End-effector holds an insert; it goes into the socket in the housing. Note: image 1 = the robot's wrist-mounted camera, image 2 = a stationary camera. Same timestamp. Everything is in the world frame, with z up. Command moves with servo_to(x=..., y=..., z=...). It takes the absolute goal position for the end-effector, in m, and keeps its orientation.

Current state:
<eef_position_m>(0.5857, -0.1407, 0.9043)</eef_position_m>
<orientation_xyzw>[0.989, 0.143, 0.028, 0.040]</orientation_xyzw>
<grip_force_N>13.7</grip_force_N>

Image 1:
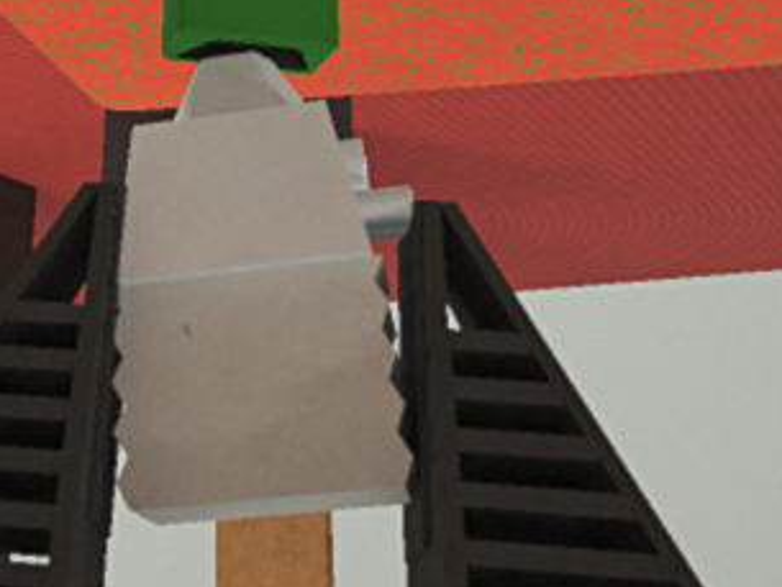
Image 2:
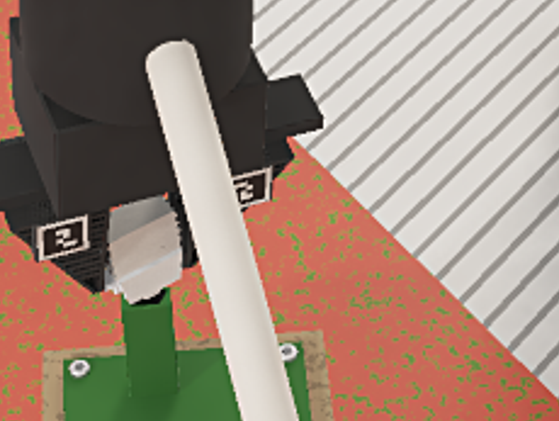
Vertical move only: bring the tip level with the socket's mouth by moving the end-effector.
servo_to(x=0.5857, y=-0.1407, z=0.9038)
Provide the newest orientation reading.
[0.989, 0.143, 0.028, 0.040]
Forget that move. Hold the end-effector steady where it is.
servo_to(x=0.5857, y=-0.1407, z=0.9043)
